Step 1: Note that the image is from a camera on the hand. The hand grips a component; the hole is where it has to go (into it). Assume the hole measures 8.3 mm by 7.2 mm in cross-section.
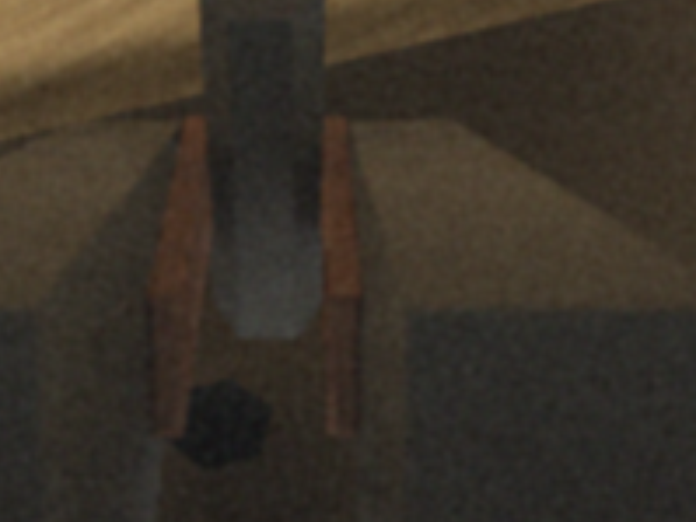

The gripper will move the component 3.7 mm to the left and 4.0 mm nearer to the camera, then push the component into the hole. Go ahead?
No. Swing the component's tail end 2° nearer to the camera, pivoting on its tip. Twist it 19° anticlockwise, as seen from its tail end. Then make that move, and guide it straight in.

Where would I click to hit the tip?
[268, 304]

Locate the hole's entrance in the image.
[218, 423]

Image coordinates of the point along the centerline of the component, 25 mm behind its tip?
[262, 34]

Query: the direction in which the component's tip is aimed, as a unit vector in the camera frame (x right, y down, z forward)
[0.00, 0.73, 0.68]

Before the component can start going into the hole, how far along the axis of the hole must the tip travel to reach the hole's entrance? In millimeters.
8.6 mm
